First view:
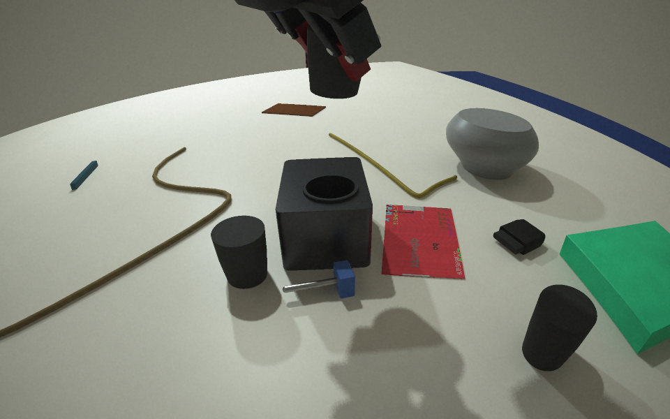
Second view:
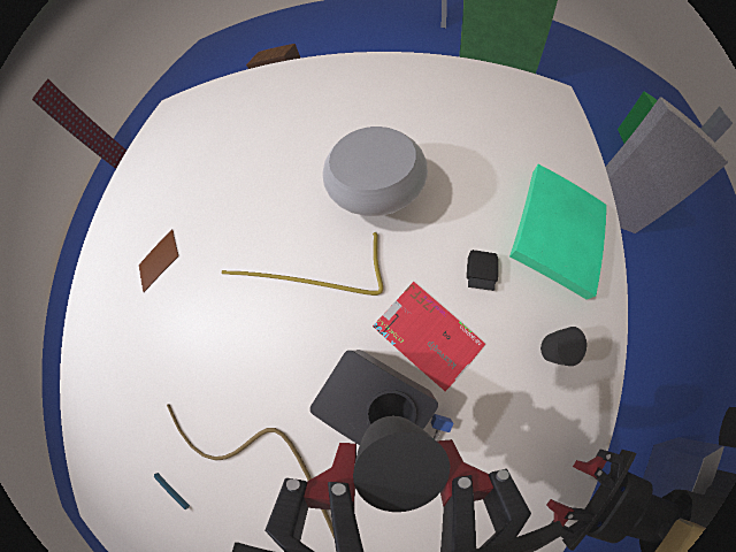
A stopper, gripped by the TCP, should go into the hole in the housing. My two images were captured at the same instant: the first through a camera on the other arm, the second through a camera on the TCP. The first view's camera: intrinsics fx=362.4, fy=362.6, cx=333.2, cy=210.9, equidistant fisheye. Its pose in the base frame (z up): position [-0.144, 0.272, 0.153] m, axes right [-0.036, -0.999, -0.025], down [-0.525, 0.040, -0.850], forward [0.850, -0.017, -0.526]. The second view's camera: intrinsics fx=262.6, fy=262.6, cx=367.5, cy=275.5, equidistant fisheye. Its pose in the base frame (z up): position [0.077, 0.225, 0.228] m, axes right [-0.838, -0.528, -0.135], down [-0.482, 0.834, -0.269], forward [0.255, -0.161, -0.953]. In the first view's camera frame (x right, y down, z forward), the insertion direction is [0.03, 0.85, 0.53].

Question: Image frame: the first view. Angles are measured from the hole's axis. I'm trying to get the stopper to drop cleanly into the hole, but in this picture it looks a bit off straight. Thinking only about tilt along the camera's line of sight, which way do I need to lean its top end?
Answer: Away from the camera
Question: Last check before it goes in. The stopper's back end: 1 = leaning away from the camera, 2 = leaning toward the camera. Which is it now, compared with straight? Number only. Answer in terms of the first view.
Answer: 2
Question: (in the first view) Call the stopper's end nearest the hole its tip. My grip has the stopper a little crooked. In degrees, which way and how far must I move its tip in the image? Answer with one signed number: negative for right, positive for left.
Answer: -5°
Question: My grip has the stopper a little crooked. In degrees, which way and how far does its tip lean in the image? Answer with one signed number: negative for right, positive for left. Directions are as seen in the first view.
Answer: 5°
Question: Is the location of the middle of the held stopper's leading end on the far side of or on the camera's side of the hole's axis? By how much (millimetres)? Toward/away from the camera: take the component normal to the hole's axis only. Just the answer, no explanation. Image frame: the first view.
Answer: camera's side, 1.9 mm
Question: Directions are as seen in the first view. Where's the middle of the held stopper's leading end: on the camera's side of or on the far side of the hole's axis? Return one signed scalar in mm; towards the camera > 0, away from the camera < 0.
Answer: 1.9
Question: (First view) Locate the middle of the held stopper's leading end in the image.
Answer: (333, 90)
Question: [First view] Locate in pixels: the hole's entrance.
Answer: (330, 186)
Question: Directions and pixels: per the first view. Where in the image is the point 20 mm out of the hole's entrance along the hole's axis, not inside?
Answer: (329, 157)
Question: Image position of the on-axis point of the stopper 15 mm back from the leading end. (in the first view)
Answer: (335, 64)
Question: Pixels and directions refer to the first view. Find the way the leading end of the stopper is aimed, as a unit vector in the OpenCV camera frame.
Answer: [-0.07, 0.78, 0.62]
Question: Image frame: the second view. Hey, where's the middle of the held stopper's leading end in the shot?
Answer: (391, 442)
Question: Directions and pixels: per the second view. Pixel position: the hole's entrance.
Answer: (390, 414)
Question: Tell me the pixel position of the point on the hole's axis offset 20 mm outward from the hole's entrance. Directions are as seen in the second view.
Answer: (389, 422)
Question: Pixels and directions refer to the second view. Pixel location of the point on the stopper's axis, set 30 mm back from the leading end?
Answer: (400, 469)
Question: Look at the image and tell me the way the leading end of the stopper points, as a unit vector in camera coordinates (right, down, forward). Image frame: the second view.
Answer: [-0.02, 0.28, 0.96]
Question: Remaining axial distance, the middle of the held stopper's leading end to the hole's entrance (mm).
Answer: 61.9 mm
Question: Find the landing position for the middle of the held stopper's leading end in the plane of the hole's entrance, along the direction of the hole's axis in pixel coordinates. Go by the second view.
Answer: (396, 411)
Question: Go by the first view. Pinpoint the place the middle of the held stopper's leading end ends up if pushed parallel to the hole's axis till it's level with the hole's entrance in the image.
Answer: (336, 187)
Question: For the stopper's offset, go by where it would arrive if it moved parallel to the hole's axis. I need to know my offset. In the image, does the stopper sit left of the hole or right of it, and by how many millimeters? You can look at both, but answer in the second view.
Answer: Right of it, 3.7 mm
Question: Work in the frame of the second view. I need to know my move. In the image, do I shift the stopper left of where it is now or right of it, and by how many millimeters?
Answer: Left of it, 3.7 mm
